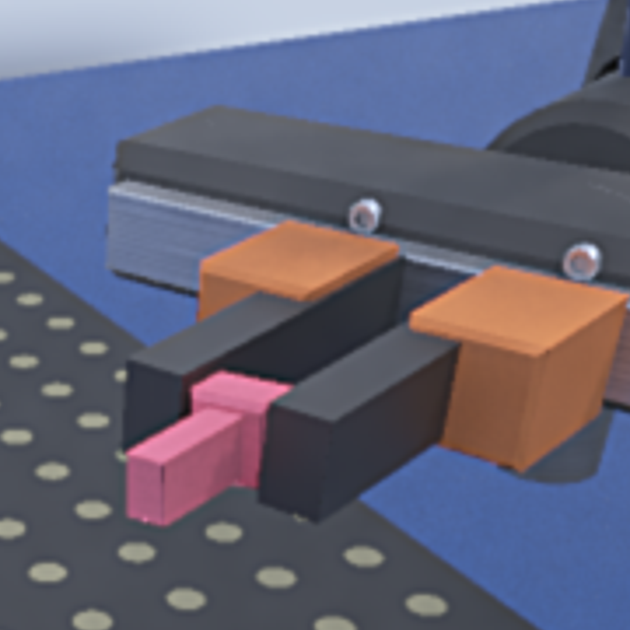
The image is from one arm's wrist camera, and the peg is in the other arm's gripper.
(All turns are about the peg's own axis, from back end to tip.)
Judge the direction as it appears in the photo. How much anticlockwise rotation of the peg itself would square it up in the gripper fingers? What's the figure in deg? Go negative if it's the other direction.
-5
